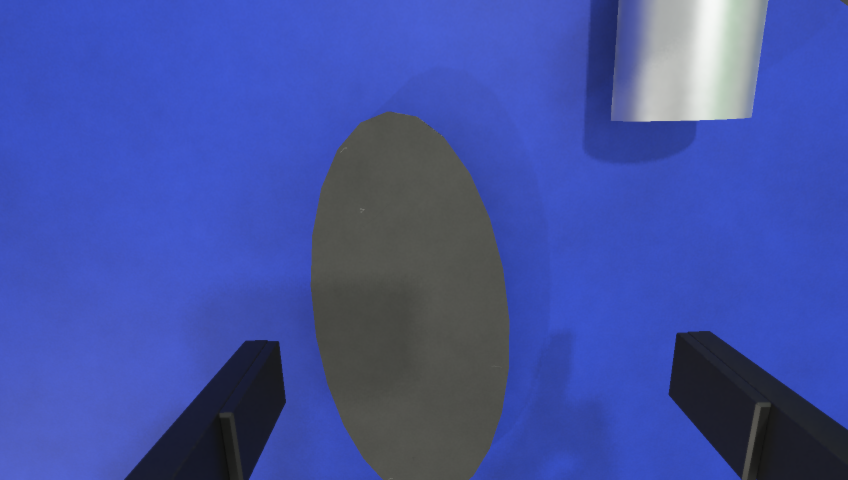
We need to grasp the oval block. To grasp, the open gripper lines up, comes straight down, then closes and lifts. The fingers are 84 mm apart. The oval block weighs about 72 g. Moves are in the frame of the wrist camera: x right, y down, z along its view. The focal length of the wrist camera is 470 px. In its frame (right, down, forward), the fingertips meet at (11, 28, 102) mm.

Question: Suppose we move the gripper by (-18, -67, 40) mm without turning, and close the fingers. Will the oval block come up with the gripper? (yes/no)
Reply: no

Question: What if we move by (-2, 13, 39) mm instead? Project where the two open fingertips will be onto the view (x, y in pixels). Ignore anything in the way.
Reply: (316, 378) and (597, 372)

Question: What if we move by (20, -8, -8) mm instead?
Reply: (371, 341) and (793, 333)

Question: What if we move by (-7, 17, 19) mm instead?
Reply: (277, 417) and (604, 411)

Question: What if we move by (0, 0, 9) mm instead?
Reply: (294, 360) and (651, 353)

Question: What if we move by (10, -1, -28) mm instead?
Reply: (293, 416) and (829, 406)
